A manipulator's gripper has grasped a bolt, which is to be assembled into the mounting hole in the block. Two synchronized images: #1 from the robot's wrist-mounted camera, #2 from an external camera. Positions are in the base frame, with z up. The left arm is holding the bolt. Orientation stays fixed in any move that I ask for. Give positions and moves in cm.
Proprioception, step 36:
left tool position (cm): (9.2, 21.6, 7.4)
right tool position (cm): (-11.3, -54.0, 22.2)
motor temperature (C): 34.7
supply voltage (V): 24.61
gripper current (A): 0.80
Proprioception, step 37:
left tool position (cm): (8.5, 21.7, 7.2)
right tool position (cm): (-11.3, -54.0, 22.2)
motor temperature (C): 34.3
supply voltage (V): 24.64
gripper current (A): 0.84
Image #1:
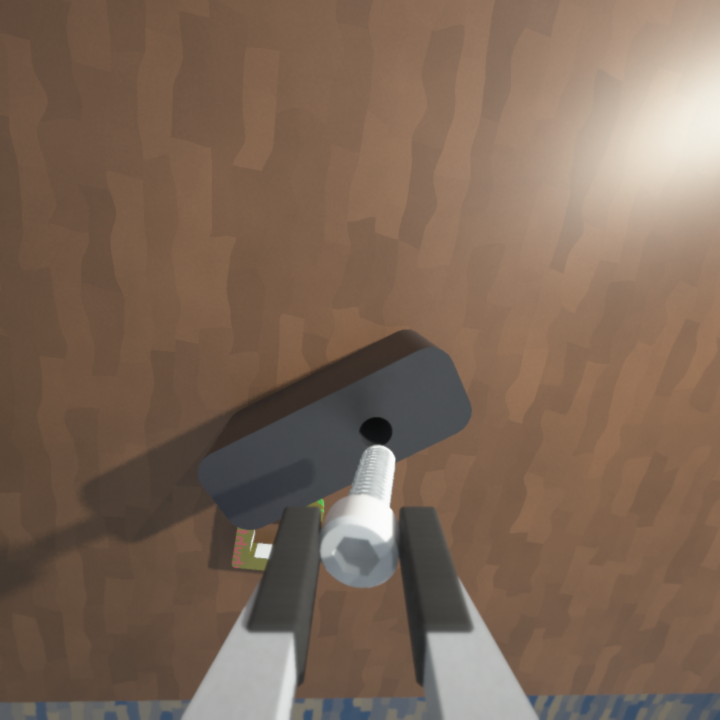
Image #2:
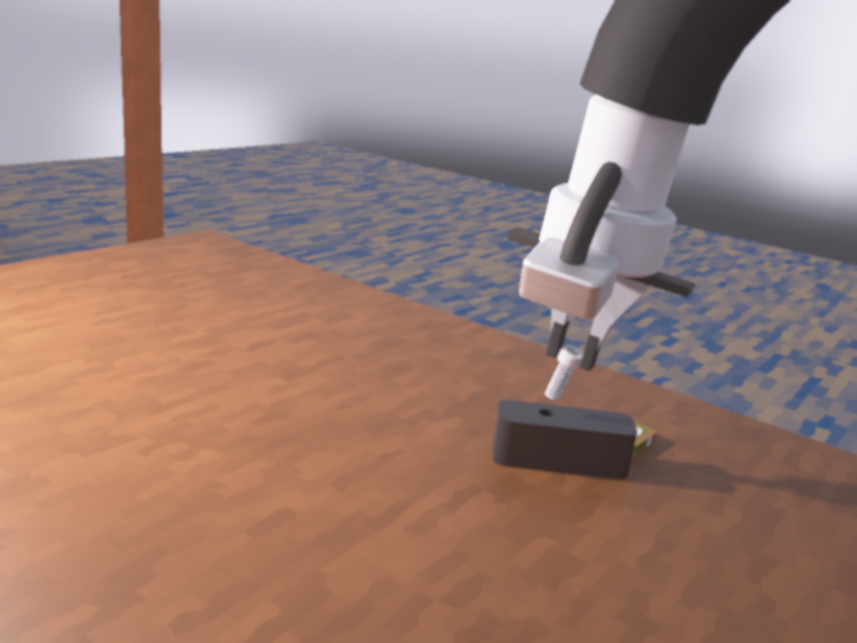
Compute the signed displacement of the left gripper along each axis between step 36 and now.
(-0.7, 0.1, -0.2)

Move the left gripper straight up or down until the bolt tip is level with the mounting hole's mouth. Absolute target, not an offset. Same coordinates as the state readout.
(8.5, 21.7, 6.0)

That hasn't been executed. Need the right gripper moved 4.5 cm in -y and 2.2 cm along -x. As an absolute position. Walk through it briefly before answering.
Now at (-11.3, -54.0, 22.2)
Move by (-2.2, -4.5, 0.0)
x: -11.3 - 2.2 = -13.5
y: -54.0 - 4.5 = -58.5
z: 22.2 + 0.0 = 22.2
Answer: (-13.5, -58.5, 22.2)
